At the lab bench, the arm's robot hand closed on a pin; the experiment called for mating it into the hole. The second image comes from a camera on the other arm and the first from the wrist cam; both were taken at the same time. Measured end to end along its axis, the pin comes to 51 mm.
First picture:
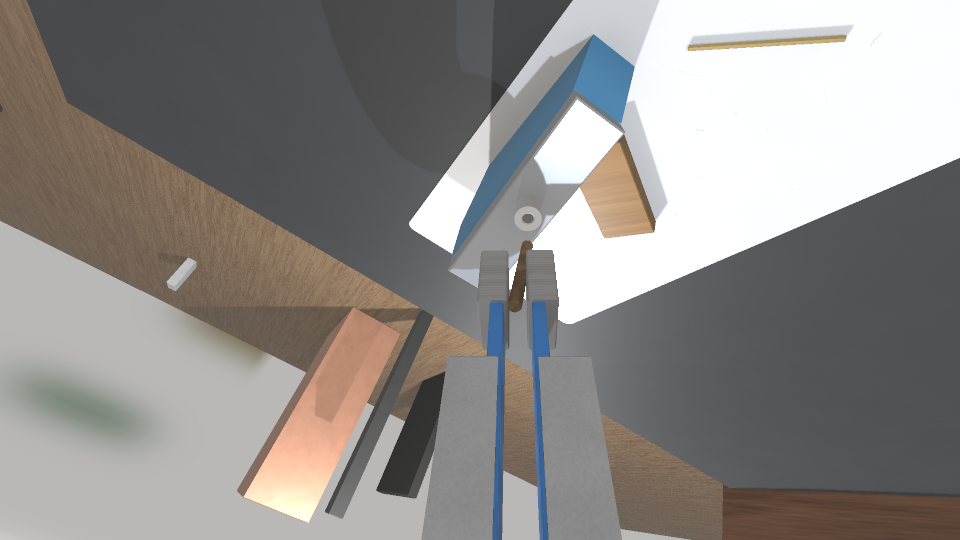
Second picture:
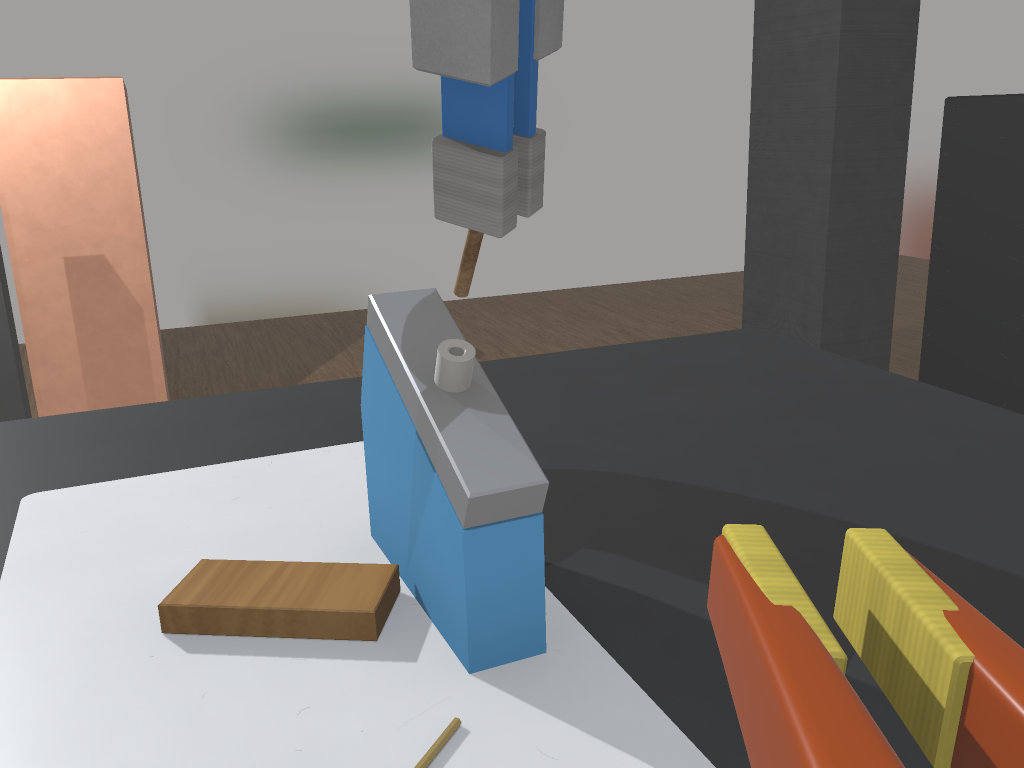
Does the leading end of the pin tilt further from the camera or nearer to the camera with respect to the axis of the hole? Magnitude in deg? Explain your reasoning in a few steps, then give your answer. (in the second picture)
If it were straight, the pin would be seen about 56° from end-on
It's seen about 59° from end-on
Its tail end leans 59 - 56 = 3° further from the camera, so its leading end points nearer to the camera
=> Nearer, 3°
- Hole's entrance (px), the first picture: [528, 219]
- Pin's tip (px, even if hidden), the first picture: [527, 245]
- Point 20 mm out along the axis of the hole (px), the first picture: [527, 238]
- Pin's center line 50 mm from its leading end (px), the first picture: [514, 305]
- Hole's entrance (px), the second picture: [456, 350]
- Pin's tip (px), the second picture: [460, 294]
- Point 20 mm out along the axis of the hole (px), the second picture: [463, 304]
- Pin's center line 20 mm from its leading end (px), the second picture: [473, 244]
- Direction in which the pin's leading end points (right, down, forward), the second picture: [-0.24, 0.78, 0.58]
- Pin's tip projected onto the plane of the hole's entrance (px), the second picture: [453, 348]
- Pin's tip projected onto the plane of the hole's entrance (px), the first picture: [527, 221]
